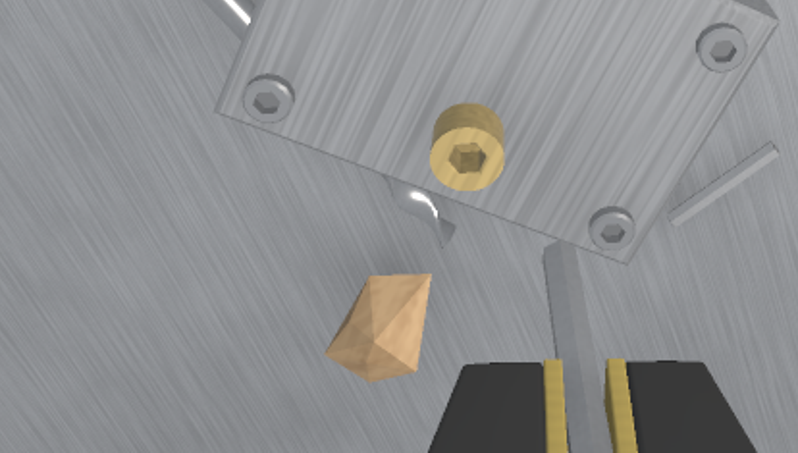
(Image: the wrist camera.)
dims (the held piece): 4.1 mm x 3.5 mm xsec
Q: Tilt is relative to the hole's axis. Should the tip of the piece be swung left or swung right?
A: It should be swung right.
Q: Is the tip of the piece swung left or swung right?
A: It's swung left.
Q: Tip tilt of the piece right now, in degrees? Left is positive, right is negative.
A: +3°
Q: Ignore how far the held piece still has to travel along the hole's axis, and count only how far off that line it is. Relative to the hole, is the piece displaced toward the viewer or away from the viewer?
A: Away from the viewer
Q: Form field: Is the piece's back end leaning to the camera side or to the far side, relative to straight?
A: The back end leans 2° to the far side.
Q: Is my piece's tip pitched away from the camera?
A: No.
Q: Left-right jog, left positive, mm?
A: 10.2 mm
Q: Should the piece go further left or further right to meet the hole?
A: left
